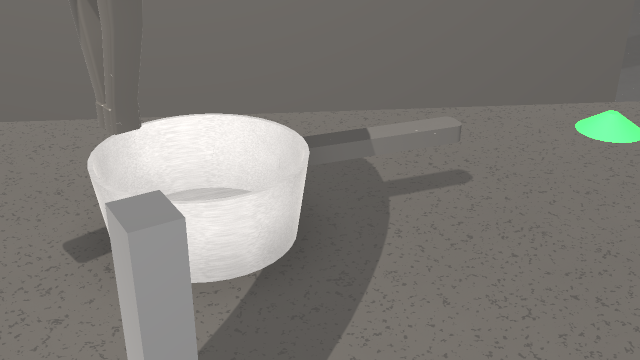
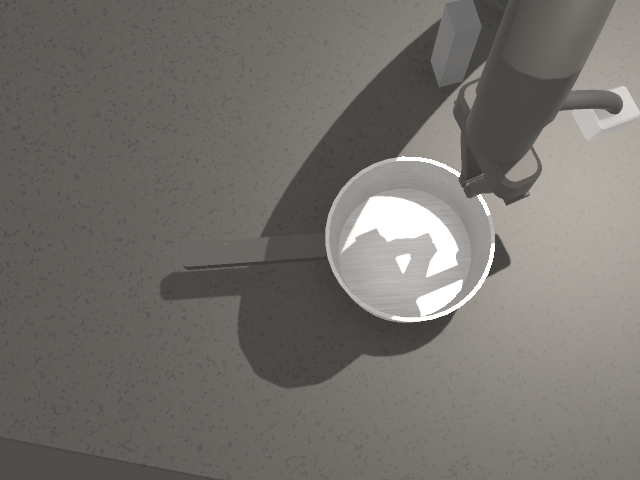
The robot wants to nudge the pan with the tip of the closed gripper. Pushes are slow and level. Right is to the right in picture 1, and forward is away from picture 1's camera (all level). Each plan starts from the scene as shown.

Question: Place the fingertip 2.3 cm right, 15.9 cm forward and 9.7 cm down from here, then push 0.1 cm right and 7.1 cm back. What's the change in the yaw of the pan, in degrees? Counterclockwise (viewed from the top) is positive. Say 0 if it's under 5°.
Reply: 10

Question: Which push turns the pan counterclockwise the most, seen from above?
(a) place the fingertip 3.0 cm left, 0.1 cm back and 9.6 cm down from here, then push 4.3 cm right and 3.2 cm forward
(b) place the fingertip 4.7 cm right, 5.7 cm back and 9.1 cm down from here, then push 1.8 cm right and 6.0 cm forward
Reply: (b)

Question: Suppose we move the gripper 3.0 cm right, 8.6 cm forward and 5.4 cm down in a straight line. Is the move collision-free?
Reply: Yes.

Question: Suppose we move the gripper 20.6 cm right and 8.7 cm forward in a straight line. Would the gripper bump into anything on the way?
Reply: No
